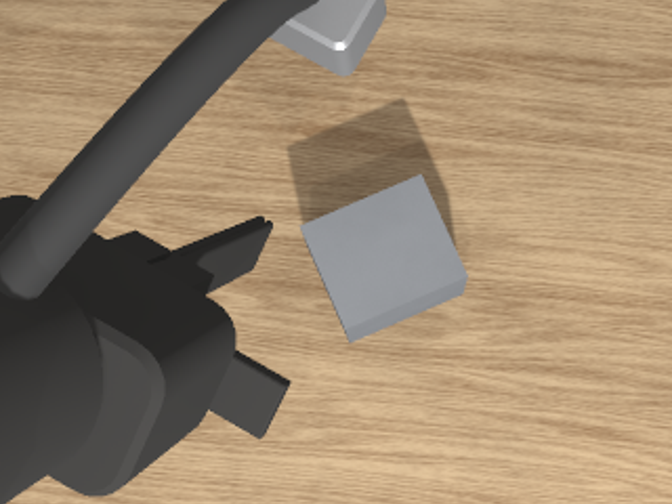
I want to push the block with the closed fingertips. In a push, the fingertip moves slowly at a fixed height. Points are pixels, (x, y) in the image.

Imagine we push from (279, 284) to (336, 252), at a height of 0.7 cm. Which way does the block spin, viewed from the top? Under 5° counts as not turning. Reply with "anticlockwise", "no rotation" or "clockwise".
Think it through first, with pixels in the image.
In the image, it goes mostly right.
The center of mass is at (384, 261). Projected to the push's height, it's at (384, 268).
The push's line passes above the center of mass.
Pushing right, above the center of mass, turns it clockwise.
Answer: clockwise
